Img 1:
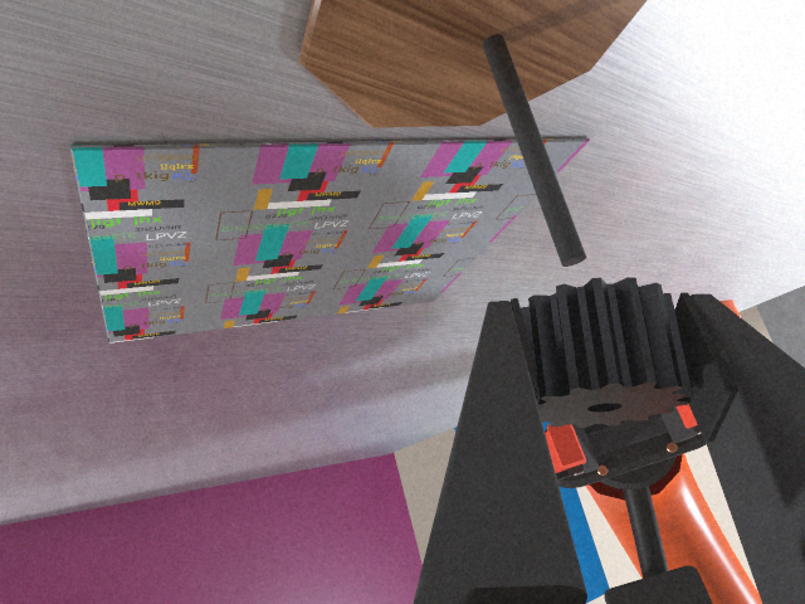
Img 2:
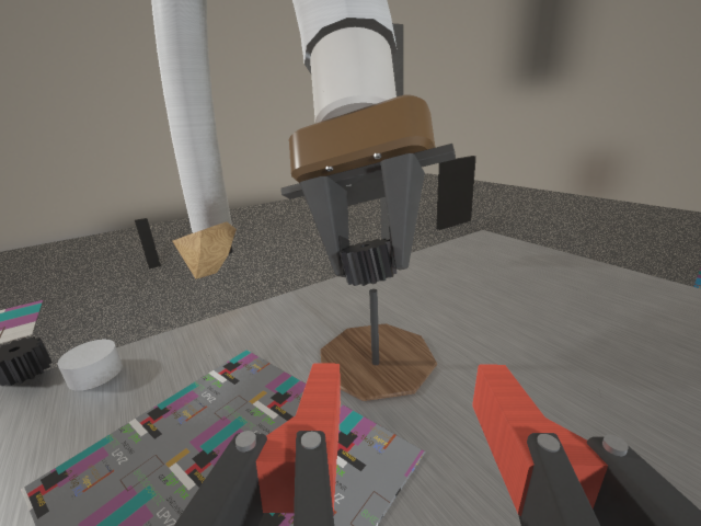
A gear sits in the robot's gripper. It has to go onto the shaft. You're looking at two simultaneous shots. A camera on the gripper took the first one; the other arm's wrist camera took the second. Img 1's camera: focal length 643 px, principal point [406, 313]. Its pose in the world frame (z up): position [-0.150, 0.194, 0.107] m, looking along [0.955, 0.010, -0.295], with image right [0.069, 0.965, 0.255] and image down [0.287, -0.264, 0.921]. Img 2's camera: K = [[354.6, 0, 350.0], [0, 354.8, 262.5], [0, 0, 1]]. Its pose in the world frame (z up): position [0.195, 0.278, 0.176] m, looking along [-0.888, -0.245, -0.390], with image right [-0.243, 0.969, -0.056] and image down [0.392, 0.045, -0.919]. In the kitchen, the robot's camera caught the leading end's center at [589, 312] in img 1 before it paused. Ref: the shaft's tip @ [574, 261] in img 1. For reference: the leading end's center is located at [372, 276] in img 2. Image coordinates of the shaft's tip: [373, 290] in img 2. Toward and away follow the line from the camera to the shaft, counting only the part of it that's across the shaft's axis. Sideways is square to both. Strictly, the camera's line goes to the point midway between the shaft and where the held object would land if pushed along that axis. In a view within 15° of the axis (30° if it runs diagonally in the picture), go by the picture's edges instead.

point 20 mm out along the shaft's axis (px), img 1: [605, 345]
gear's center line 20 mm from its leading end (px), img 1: [603, 400]
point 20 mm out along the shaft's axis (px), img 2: [372, 263]
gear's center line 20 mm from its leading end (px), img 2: [365, 247]
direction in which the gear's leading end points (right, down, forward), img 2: [0.24, 0.95, 0.22]
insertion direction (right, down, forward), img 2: [0.06, 0.92, 0.39]
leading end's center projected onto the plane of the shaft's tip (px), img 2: [372, 292]
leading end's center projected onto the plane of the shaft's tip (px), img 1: [572, 264]
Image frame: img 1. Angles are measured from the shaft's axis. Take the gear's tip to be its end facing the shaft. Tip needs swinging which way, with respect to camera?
Toward the camera.
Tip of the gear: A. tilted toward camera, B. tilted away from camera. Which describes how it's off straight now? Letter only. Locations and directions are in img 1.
B
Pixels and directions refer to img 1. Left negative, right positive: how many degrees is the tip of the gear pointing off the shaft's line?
10°
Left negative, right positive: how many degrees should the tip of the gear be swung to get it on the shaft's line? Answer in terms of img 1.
-10°
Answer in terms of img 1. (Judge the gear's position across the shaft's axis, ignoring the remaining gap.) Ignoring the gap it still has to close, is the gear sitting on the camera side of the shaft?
No
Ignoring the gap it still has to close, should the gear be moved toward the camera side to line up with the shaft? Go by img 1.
Yes
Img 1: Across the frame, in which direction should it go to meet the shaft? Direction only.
right
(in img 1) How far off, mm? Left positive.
0.7 mm
